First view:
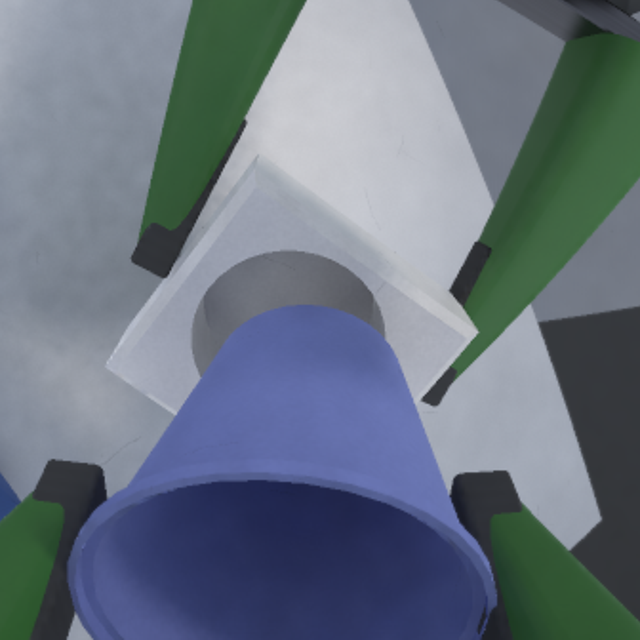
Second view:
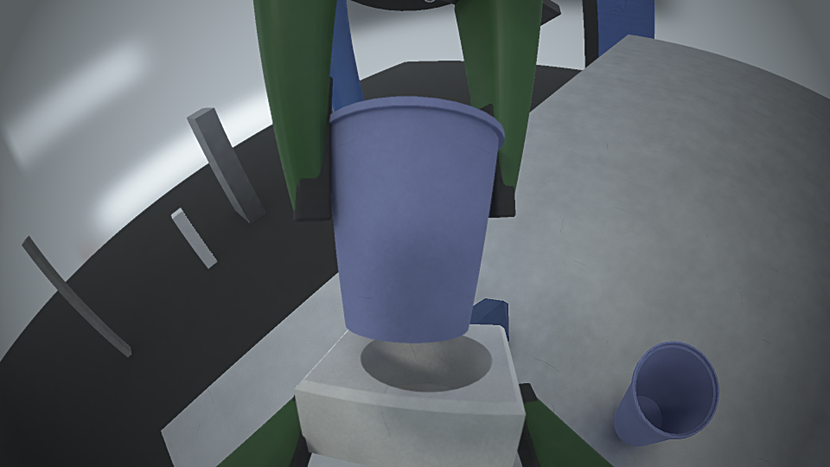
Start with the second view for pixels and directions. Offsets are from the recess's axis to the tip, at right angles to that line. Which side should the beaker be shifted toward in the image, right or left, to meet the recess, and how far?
Right, 5.3 mm

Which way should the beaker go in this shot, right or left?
It should go right.

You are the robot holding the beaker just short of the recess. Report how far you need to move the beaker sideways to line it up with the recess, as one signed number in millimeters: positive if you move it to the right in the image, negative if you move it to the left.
+5.3 mm

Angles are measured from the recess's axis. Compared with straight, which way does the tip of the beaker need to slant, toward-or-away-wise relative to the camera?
Away from the camera

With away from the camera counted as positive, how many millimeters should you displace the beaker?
-2.9 mm

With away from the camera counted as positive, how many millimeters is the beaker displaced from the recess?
2.9 mm

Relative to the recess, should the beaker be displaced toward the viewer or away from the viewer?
Toward the viewer
